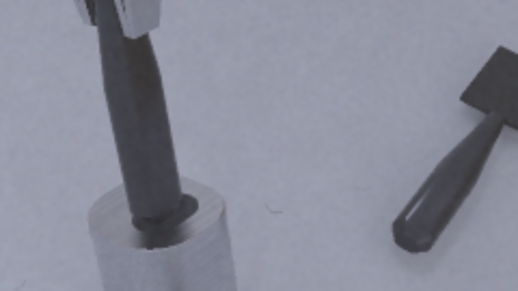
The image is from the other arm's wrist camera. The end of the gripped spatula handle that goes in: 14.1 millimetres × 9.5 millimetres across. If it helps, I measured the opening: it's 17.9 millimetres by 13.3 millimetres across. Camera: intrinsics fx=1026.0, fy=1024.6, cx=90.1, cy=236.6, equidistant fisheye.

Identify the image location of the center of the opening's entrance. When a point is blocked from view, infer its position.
[165, 212]
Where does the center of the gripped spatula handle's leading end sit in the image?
[158, 215]
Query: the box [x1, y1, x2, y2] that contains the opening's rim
[131, 193, 198, 233]
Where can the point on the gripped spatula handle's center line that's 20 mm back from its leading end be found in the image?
[144, 144]
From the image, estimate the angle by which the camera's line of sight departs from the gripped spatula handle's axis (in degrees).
57
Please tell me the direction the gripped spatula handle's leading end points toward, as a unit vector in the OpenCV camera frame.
[0.19, 0.81, 0.55]
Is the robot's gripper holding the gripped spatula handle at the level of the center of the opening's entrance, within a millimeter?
Yes
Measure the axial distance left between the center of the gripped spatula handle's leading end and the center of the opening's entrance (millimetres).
0
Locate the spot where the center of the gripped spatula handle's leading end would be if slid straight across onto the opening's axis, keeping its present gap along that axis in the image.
[165, 212]
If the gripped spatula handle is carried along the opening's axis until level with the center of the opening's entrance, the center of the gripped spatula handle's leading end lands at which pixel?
[158, 216]
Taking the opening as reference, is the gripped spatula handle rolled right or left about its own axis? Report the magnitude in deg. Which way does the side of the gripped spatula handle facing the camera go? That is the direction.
1° left
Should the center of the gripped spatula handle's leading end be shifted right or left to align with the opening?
Right
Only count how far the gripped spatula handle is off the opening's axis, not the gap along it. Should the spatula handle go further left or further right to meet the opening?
right
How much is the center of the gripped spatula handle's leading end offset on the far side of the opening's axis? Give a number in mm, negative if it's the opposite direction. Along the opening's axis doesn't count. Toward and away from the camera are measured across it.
-1
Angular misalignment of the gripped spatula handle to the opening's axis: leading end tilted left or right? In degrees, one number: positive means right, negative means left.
0
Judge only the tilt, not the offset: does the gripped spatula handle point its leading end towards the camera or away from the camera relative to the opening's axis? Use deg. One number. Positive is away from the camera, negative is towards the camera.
0
